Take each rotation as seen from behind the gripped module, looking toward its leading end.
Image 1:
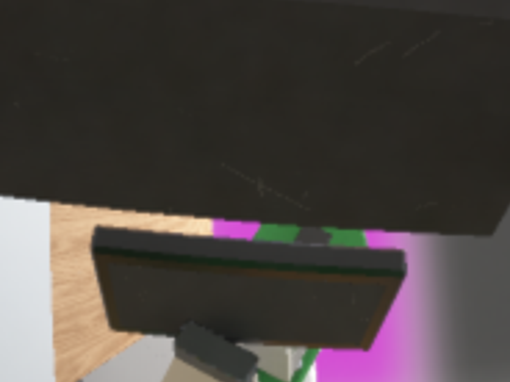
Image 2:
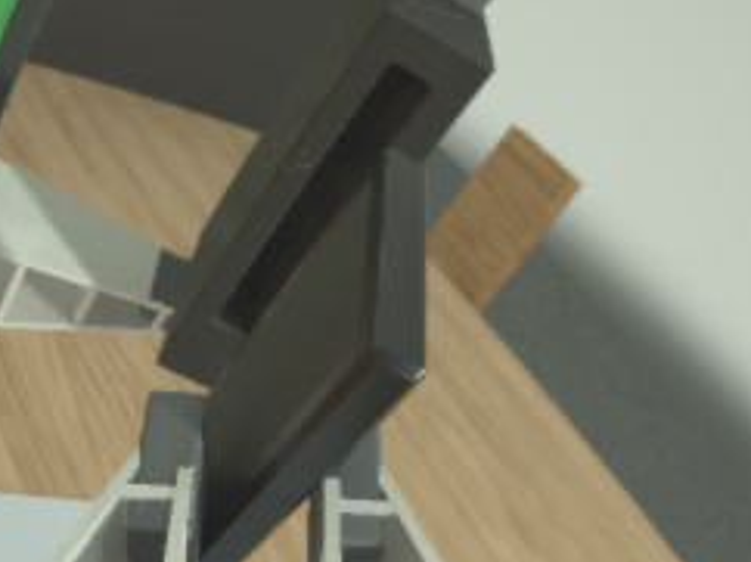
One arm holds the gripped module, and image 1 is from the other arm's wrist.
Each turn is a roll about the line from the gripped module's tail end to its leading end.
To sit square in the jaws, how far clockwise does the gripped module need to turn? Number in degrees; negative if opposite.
-25

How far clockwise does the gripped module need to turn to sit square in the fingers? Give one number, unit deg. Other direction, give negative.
-25

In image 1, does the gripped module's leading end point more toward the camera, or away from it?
Toward
